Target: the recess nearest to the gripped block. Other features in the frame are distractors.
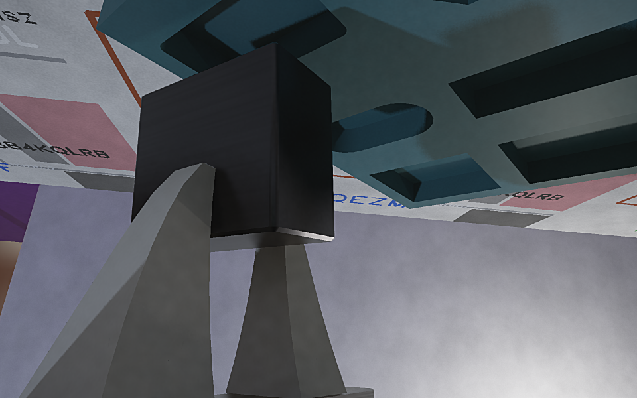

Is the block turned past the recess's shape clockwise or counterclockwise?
clockwise
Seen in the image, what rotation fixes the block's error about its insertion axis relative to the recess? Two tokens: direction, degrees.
anticlockwise 7
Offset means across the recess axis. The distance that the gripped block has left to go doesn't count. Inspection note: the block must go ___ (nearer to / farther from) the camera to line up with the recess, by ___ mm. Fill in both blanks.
Nearer to, 3 mm
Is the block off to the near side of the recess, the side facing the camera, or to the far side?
far
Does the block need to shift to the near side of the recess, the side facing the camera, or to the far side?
near
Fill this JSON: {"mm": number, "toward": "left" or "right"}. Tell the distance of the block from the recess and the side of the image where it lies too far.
{"mm": 2, "toward": "left"}
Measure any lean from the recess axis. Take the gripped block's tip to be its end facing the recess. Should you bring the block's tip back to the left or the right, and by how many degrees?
The right, 6°
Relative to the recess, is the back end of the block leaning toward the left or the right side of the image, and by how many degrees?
Toward the right side, 6 degrees
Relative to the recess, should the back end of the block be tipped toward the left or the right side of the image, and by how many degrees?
Toward the left side, 6 degrees
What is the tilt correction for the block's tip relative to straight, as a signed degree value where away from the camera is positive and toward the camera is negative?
+5°
